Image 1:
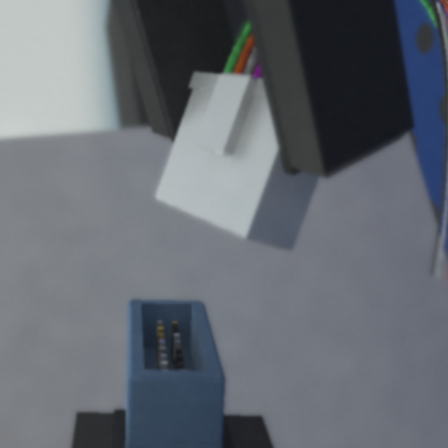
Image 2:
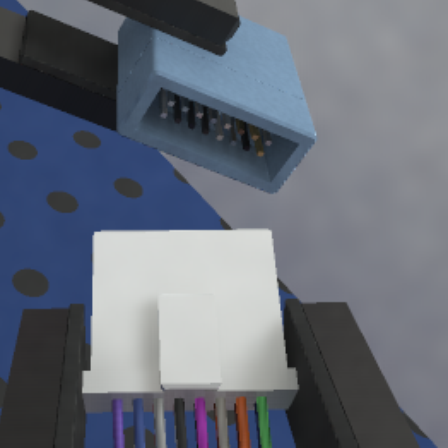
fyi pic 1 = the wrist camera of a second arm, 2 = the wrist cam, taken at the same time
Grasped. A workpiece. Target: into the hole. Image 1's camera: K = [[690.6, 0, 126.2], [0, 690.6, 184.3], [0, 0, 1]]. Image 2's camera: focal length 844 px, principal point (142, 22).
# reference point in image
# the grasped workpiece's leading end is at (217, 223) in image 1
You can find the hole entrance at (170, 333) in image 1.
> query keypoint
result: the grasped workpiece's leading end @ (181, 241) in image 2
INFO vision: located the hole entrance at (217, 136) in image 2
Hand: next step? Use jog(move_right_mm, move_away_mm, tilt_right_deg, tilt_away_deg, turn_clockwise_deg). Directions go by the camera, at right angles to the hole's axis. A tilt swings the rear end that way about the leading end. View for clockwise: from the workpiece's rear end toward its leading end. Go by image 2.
jog(5.6, -1.8, 2, -21, 27)
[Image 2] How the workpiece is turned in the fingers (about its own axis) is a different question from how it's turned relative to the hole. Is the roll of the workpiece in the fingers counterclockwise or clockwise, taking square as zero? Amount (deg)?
0.2° counterclockwise
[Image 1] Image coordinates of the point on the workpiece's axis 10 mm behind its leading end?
(246, 141)
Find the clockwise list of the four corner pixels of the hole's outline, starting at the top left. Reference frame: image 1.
(141, 303), (192, 304), (207, 370), (144, 369)
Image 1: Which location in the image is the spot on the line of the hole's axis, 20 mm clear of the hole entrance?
(176, 175)
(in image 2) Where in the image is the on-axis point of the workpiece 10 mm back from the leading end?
(185, 334)
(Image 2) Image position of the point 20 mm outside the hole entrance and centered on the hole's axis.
(235, 258)
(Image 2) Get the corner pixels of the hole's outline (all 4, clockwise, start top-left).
(161, 87), (299, 144), (270, 182), (134, 129)
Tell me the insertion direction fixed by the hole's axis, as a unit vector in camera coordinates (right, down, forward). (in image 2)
[-0.02, -0.51, 0.86]
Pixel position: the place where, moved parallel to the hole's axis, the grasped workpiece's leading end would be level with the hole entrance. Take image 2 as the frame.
(174, 152)
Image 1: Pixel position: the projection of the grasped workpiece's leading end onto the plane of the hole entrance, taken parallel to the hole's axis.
(211, 347)
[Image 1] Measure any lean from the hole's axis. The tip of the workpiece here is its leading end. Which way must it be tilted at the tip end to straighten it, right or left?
right
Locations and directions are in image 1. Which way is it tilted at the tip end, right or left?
left
